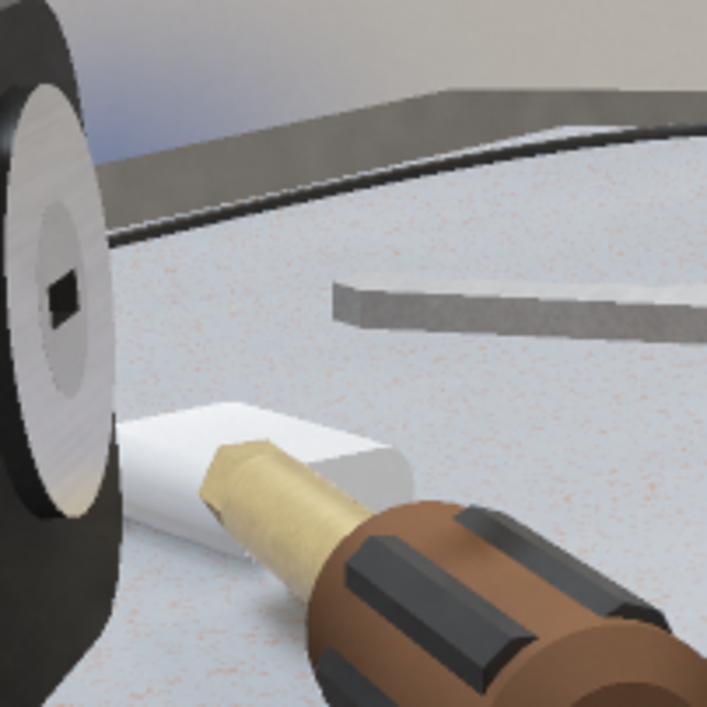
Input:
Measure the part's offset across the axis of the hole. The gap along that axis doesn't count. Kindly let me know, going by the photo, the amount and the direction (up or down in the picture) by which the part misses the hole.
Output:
Down, 1.4 mm
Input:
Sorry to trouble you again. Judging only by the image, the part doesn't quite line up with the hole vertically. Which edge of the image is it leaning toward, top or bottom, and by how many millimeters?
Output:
Bottom, 1.4 mm
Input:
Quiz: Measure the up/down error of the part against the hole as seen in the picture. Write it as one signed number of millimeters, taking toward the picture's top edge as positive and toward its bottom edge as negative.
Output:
-1.4 mm
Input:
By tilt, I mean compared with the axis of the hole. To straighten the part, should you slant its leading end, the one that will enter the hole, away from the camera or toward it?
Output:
toward
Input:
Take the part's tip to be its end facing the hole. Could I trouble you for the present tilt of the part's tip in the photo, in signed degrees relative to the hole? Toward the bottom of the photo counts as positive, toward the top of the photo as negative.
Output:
-7°
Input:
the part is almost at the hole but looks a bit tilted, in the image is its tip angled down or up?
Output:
its tip is angled up.
